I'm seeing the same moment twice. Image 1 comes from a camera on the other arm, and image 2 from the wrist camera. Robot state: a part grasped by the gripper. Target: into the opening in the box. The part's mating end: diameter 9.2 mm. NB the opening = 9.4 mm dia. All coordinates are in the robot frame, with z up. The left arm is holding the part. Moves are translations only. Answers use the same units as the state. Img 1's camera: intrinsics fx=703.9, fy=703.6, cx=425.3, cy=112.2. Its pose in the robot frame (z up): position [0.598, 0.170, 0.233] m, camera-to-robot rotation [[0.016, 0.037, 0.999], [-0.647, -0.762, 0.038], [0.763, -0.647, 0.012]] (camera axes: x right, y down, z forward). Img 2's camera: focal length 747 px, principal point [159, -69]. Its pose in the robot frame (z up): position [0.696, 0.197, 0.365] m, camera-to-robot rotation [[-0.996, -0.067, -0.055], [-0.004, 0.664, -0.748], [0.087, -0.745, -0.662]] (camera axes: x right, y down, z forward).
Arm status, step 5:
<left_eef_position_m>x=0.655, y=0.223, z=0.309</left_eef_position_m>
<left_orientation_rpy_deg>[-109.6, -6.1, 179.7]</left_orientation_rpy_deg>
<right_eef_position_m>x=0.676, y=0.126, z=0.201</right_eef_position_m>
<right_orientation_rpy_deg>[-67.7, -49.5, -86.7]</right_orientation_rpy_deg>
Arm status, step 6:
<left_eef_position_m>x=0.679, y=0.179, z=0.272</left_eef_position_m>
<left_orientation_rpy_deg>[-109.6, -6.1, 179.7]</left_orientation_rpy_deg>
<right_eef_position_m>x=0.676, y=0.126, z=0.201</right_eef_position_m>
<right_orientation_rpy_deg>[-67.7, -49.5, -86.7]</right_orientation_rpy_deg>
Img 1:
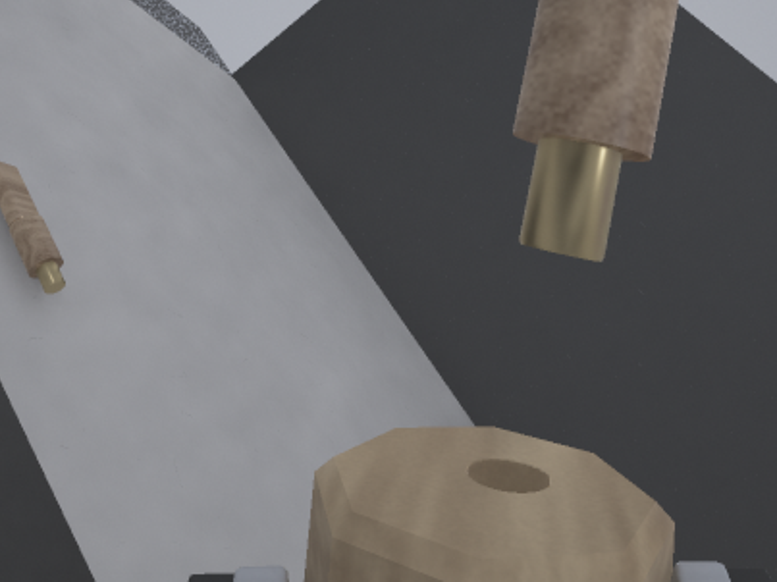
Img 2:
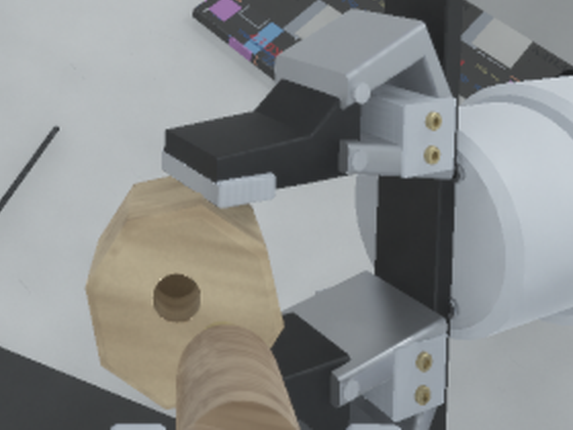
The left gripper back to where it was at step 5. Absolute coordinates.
x=0.655, y=0.223, z=0.309
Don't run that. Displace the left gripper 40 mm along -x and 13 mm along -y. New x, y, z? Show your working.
Now at x=0.679, y=0.179, z=0.272
Move by x=-0.040, y=-0.013, z=0.000
x: 0.679 - 0.040 = 0.639
y: 0.179 - 0.013 = 0.166
z: 0.272 + 0.000 = 0.272
=> x=0.639, y=0.166, z=0.272
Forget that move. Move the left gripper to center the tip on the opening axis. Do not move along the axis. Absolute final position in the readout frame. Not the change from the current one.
x=0.686, y=0.181, z=0.269
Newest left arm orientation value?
[-109.6, -6.1, 179.7]
